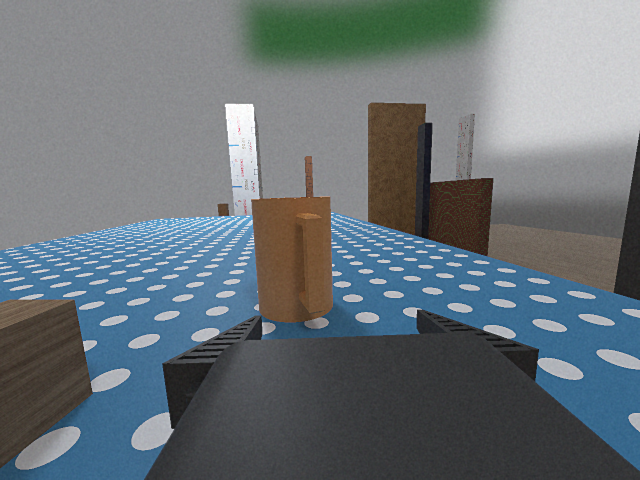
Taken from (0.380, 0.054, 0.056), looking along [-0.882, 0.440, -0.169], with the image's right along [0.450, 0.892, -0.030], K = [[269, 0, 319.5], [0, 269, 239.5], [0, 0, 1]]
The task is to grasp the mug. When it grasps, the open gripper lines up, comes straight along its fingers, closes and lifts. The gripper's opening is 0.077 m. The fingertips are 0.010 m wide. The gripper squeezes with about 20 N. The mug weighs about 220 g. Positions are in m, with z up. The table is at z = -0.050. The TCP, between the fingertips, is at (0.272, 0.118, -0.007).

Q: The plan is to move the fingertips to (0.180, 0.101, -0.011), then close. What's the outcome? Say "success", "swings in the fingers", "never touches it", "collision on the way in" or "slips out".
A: collision on the way in

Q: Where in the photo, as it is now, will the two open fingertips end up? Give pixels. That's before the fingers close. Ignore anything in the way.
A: (210, 285) and (310, 281)

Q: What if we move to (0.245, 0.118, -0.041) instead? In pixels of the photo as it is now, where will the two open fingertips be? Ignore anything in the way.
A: (254, 357) and (380, 353)

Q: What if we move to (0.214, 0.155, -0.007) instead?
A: (291, 280) and (393, 276)
